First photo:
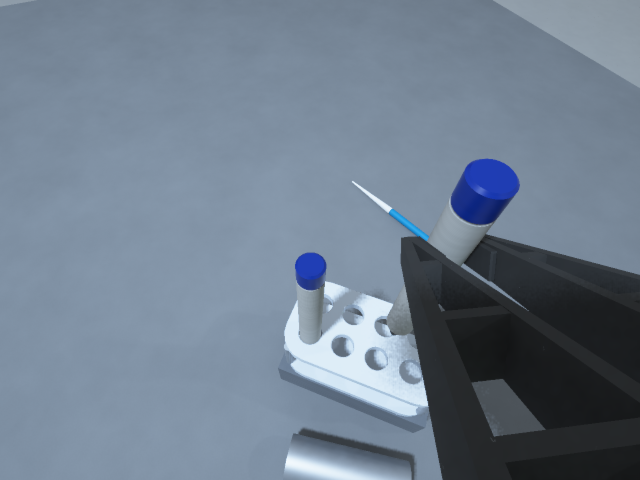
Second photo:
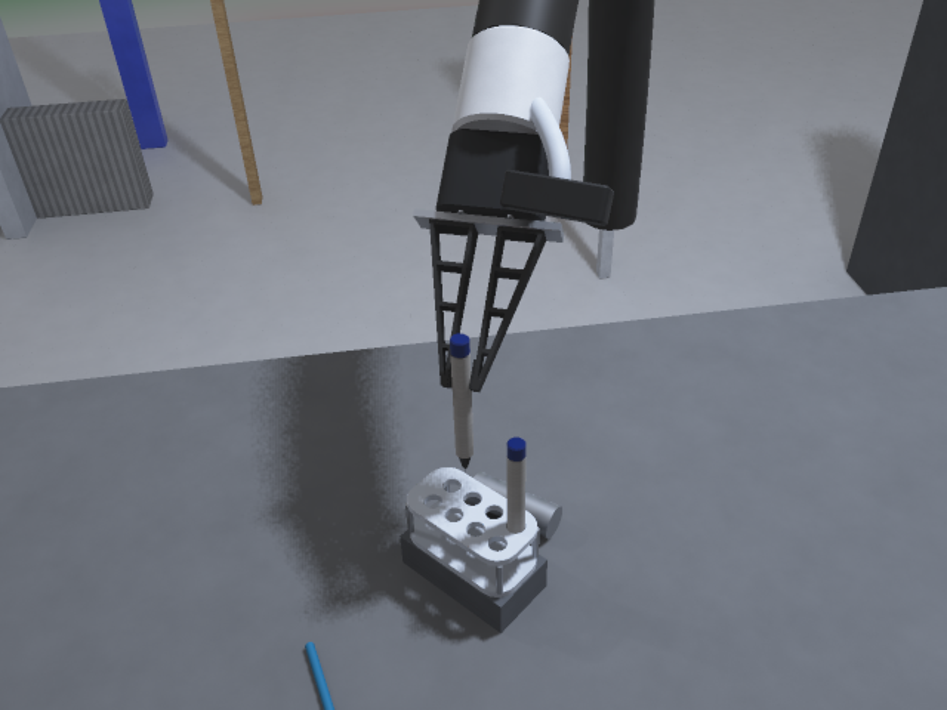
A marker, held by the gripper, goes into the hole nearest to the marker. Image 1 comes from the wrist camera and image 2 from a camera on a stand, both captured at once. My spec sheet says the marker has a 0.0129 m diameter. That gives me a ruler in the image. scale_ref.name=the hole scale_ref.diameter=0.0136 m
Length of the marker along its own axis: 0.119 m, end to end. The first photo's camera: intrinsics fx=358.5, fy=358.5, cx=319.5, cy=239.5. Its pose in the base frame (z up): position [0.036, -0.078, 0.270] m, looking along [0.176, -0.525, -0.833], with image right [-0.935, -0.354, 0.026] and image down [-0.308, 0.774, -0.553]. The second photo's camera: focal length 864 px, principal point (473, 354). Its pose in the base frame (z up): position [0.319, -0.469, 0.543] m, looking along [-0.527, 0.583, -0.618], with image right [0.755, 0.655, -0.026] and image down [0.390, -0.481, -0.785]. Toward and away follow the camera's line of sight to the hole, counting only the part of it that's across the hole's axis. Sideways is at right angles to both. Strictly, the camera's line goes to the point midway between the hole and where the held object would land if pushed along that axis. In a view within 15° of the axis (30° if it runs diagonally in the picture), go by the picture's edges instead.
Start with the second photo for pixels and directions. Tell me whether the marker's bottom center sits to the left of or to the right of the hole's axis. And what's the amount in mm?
4.4 mm left

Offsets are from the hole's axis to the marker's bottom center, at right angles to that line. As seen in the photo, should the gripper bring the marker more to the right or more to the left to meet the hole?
It should bring it more to the right.

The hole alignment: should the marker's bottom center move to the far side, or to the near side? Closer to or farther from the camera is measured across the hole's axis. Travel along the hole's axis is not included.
Far side

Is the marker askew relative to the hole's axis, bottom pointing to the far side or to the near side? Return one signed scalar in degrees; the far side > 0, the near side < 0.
-1
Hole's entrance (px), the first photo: (376, 358)
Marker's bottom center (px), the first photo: (391, 334)
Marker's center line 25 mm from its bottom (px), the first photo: (403, 317)
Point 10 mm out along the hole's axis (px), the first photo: (379, 353)
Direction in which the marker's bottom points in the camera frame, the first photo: [-0.03, 0.54, 0.84]
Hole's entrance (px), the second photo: (472, 498)
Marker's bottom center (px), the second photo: (465, 471)
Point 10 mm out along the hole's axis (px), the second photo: (472, 489)
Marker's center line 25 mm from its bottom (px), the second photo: (464, 445)
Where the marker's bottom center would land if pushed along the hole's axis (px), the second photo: (466, 500)
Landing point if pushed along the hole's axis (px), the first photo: (381, 352)
